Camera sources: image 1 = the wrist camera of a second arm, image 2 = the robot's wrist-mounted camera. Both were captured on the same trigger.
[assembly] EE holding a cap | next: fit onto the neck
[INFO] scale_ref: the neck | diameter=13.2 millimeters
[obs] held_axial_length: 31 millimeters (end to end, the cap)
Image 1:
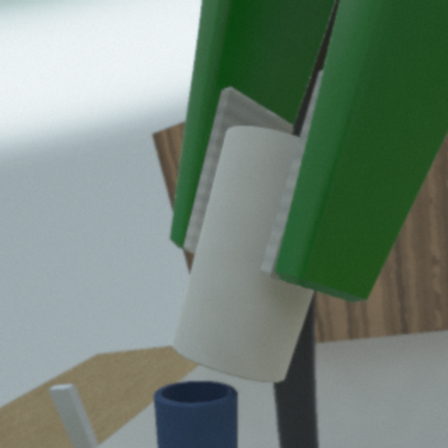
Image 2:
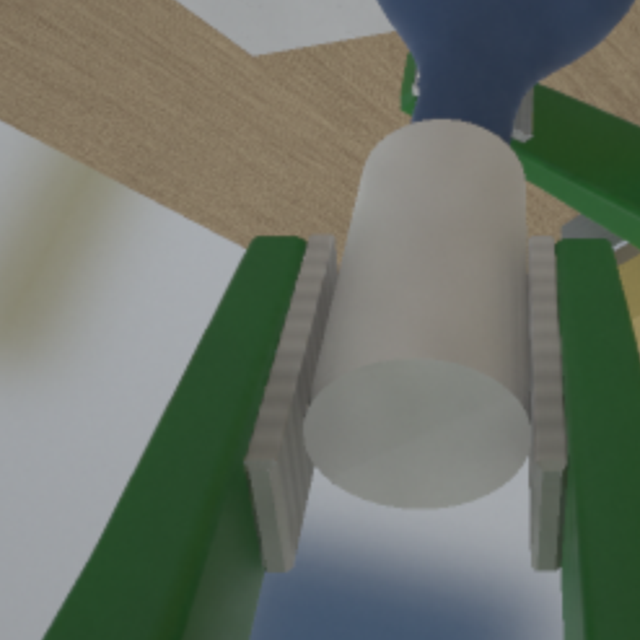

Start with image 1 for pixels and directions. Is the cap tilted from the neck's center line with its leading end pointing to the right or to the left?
Left

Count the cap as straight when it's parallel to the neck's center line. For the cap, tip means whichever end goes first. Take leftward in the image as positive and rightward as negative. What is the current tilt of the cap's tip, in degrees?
17°

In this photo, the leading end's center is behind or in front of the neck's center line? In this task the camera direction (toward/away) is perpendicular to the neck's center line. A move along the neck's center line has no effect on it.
Behind

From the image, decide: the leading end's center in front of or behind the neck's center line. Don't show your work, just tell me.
Behind

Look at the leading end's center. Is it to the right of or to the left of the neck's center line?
Right

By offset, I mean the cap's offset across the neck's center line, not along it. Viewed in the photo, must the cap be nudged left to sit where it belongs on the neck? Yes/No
Yes

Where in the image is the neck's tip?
(195, 391)

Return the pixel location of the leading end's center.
(228, 361)

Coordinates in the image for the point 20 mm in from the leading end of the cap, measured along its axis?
(266, 233)

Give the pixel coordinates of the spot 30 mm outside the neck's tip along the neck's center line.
(186, 178)

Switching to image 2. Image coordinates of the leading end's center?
(444, 184)

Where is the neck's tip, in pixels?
(449, 184)

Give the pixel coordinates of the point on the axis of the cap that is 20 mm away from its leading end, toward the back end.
(429, 329)

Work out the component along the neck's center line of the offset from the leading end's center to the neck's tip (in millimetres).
4 mm

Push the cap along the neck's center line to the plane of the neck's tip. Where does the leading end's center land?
(450, 155)

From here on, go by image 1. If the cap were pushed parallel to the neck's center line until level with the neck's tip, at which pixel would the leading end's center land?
(229, 385)

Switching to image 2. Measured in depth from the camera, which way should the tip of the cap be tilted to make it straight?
Toward the camera

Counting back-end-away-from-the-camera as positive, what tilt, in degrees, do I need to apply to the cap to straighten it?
17 degrees
